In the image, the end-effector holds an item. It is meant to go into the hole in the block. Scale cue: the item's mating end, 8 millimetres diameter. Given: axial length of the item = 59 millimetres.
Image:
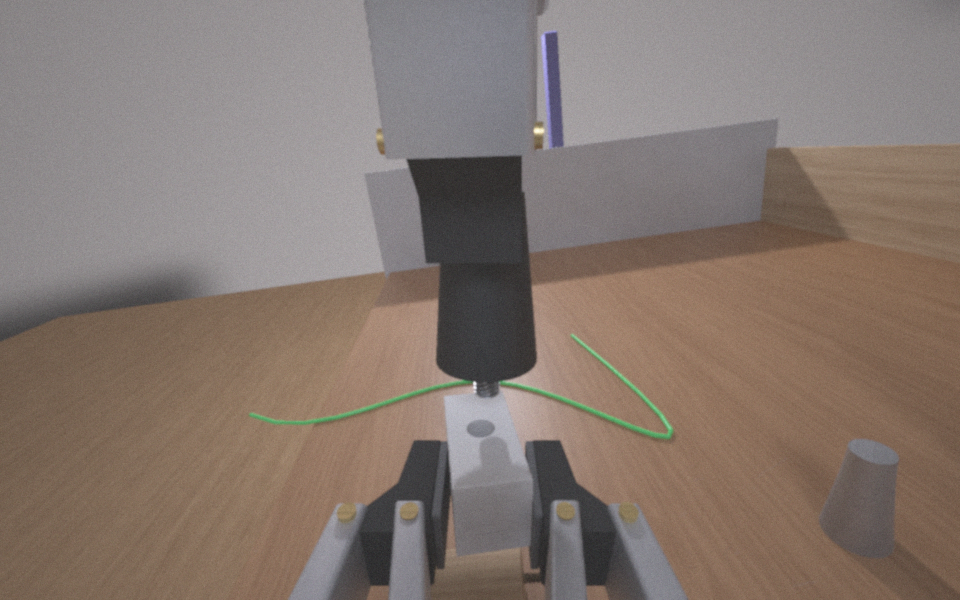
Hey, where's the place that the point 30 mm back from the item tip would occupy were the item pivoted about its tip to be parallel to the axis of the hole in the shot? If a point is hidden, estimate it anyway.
(484, 299)

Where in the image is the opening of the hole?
(480, 428)

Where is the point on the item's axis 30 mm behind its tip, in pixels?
(485, 298)

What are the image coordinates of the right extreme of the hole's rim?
(495, 427)

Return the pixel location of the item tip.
(487, 392)

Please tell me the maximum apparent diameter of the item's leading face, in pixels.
25 px

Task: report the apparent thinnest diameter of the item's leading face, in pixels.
13 px

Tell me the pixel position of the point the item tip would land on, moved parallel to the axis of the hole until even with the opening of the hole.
(487, 414)

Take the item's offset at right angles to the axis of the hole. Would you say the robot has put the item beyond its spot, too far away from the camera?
Yes

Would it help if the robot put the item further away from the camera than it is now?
No

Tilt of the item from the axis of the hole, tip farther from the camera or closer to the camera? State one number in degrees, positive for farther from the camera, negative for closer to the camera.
-1

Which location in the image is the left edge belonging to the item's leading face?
(474, 392)

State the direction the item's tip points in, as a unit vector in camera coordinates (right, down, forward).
[0.02, 0.95, 0.30]
